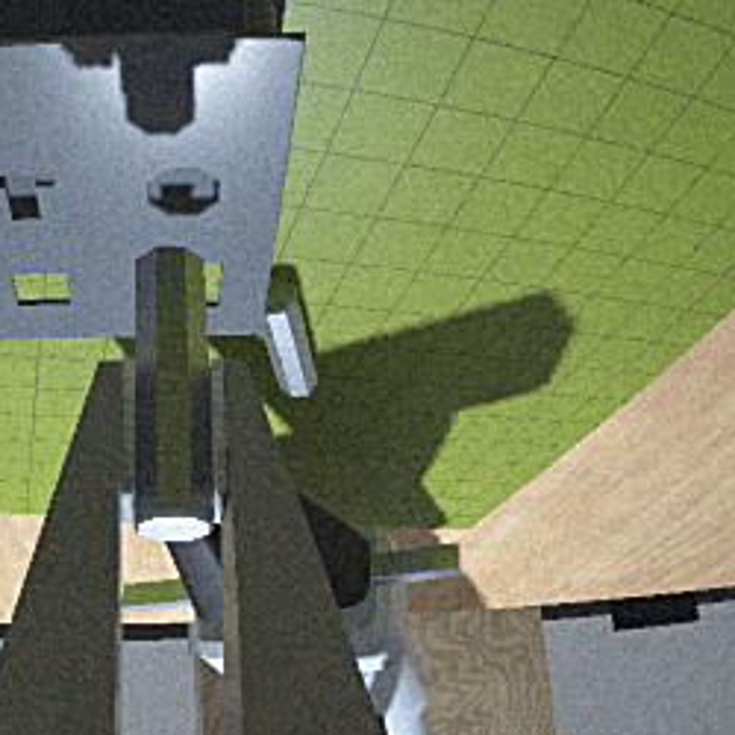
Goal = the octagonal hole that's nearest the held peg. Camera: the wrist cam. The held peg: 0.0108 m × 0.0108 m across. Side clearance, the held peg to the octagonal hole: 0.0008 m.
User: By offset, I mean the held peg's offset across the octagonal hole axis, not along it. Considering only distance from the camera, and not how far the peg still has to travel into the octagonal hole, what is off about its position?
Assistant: It is too close to the camera
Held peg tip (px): (169, 264)
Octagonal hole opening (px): (183, 193)
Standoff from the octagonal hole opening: 21 mm
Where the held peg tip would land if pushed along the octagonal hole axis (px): (166, 170)
